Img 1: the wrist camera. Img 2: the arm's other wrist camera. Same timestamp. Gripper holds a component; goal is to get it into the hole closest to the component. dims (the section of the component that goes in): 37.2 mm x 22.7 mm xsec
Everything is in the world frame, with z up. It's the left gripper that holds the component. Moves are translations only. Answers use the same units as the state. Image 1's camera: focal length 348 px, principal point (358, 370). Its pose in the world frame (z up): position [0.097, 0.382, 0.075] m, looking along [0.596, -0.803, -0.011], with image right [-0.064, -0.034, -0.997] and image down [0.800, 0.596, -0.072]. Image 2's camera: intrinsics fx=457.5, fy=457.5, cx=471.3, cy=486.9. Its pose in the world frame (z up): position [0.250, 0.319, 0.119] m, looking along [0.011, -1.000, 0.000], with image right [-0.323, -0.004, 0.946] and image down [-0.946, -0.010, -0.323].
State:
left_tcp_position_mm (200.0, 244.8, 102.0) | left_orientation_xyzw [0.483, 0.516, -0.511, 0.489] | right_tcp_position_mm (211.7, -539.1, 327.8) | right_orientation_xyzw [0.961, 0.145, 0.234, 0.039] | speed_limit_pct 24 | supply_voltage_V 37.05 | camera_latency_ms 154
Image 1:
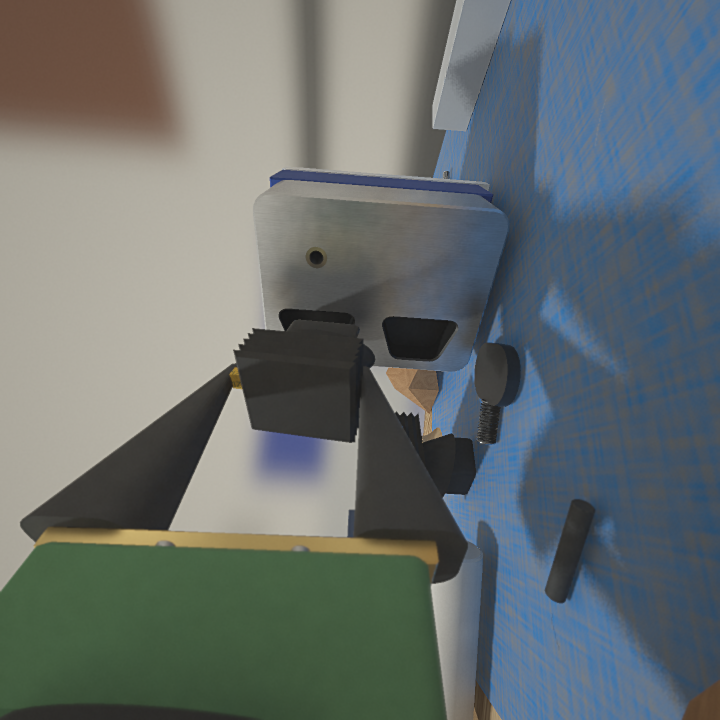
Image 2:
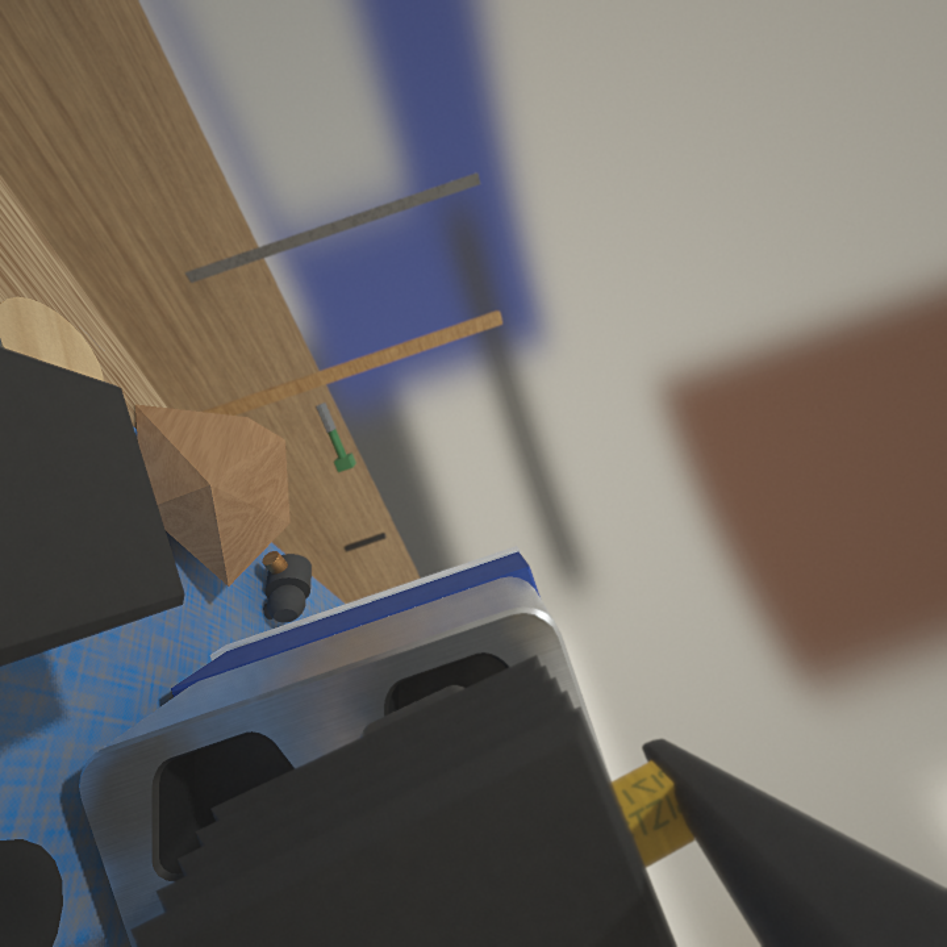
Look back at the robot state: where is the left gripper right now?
(200.0, 244.8, 102.0)
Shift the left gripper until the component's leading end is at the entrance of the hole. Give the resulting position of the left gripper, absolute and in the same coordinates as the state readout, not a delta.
(200.3, 238.2, 108.6)
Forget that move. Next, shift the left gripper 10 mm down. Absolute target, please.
(200.0, 244.8, 92.0)
